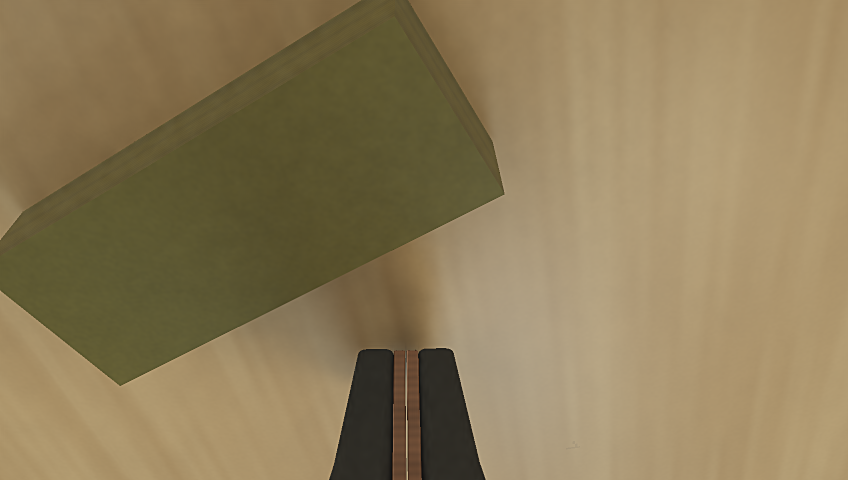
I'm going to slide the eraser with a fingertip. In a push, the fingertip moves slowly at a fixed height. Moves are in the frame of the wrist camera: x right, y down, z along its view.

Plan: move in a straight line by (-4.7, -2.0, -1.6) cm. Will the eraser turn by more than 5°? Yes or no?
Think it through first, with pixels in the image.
The push goes from (406, 395) to (18, 260).
In the image, it goes mostly left.
The center of mass is at (243, 203). Projected to the push's height, it's at (240, 213).
The push's line passes below the center of mass.
Pushing left, below the center of mass, turns it clockwise.
Answer: Yes
